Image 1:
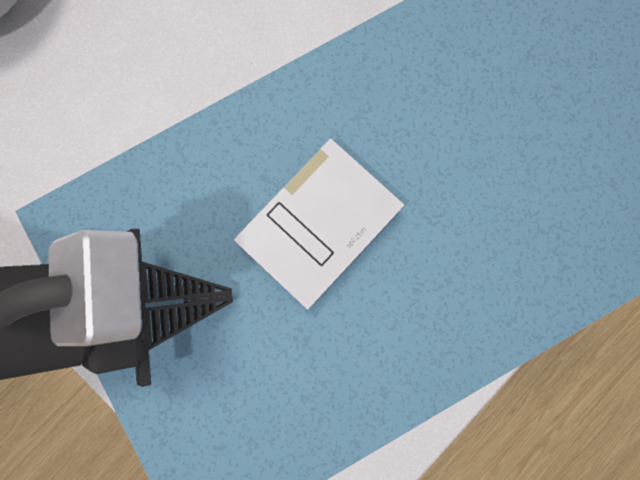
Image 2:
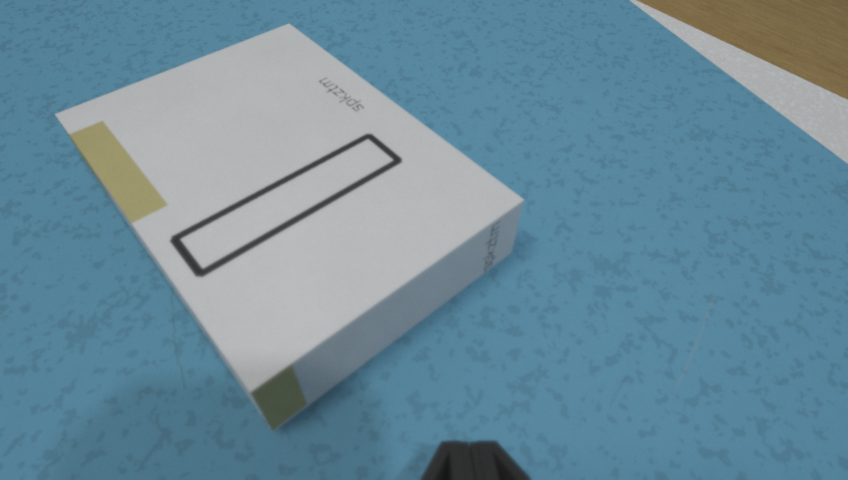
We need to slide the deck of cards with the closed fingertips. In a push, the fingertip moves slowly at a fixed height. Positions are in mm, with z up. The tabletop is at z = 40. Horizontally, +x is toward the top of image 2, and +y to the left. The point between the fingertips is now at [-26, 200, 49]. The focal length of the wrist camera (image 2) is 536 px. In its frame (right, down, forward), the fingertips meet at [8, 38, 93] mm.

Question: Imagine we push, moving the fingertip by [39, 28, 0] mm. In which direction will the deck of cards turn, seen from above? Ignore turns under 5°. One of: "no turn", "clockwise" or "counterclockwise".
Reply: no turn

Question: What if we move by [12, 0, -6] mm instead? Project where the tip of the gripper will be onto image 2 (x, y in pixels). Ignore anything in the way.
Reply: [462, 405]

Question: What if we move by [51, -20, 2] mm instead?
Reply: [543, 228]

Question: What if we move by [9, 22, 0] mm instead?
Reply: [344, 408]

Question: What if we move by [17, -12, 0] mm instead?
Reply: [525, 368]

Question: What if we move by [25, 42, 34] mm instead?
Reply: [206, 221]
